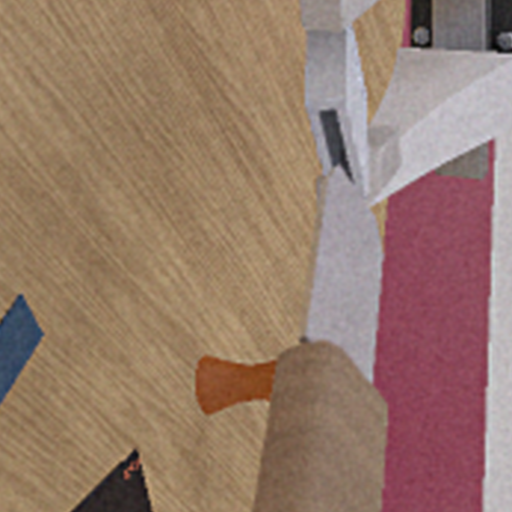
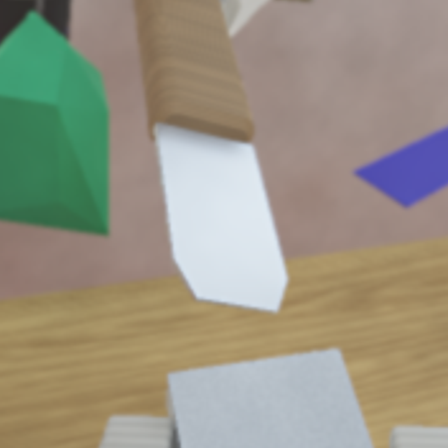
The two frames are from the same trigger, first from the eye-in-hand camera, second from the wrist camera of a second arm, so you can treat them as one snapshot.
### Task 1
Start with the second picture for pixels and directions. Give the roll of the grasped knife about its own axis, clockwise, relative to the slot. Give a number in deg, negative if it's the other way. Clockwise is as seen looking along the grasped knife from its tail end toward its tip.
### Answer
-19
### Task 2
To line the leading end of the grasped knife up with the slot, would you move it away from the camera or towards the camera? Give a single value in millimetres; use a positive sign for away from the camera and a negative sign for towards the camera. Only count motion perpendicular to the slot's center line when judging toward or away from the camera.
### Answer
3.6
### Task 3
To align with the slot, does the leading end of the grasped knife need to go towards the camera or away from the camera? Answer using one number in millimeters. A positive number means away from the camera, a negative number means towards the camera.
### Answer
3.6
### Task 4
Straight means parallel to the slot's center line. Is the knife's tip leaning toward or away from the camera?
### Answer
It's leaning toward the camera.
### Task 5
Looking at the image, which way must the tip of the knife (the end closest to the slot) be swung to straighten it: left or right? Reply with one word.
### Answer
right
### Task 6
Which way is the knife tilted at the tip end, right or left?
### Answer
Left
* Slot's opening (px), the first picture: (338, 154)
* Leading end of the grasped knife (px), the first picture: (355, 192)
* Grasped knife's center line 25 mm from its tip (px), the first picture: (345, 281)
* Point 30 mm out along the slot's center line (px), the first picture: (337, 262)
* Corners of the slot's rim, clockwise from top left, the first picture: (318, 111), (336, 108), (356, 194), (339, 197)
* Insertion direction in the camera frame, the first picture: [0.07, -0.78, 0.62]
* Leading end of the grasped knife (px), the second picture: (237, 306)
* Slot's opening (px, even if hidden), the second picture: (252, 374)
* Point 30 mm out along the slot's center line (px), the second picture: (217, 238)
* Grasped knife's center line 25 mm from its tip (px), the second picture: (217, 207)
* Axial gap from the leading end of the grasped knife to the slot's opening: 11.3 mm
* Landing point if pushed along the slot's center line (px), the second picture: (251, 362)
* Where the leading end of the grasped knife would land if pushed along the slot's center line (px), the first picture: (355, 154)
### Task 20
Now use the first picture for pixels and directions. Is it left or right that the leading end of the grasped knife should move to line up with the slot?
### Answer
Left
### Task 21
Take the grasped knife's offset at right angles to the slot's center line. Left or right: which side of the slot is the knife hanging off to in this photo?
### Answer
right
